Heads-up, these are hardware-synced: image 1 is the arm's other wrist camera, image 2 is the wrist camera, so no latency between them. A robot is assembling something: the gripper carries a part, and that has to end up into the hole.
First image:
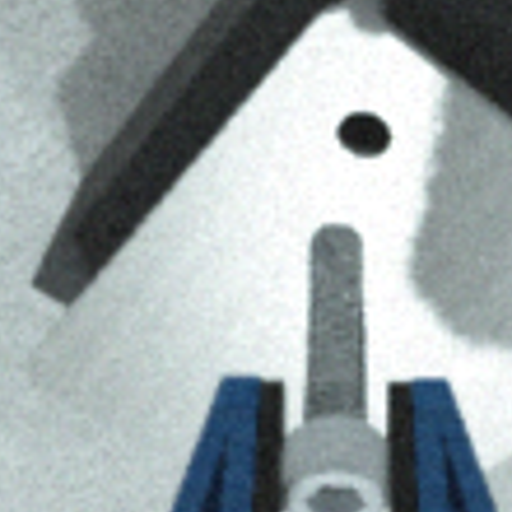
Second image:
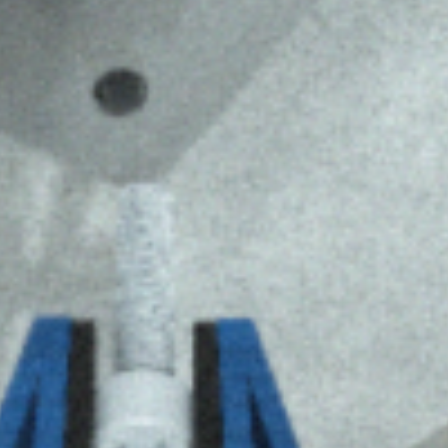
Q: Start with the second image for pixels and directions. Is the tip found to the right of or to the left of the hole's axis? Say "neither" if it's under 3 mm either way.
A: neither
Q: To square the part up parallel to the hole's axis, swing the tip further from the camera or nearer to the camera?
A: nearer
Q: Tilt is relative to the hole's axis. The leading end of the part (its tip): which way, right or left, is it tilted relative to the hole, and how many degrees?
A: Right, 8°
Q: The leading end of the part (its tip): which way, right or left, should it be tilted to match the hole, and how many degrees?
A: Left, 8°
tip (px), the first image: (337, 241)
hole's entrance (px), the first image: (364, 135)
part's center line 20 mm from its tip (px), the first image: (336, 382)
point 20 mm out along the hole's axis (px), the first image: (338, 247)
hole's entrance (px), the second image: (120, 93)
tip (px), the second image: (145, 202)
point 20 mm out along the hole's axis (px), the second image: (143, 204)
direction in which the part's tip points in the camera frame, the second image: [-0.05, -0.73, 0.68]
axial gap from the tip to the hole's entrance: 19 mm
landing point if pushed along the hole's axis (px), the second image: (122, 94)
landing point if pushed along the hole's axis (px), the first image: (362, 133)
